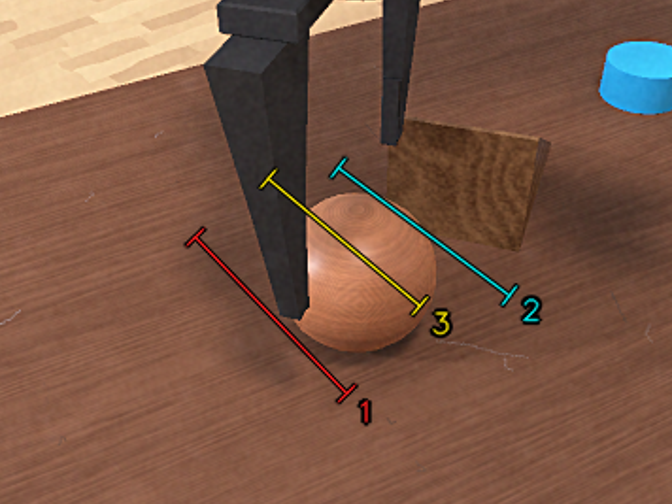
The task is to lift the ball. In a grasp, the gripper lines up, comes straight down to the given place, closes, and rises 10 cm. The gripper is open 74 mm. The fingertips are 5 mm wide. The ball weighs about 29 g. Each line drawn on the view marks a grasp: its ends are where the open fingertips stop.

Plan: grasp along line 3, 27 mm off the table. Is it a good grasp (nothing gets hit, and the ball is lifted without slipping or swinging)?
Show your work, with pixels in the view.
Open fingertips: (268, 178) and (419, 305)
Way in: clear.
The fingers overlap it by 19 mm from their tips.
Width at the pads: 43 mm
Once gripped, the pads press on it about 10° from head-on.
Weight: about 29 g
Center of mass: (356, 272), 2 mm horizontally from the middle of where it's gripped
The pads can hold that.
Answer: Yes
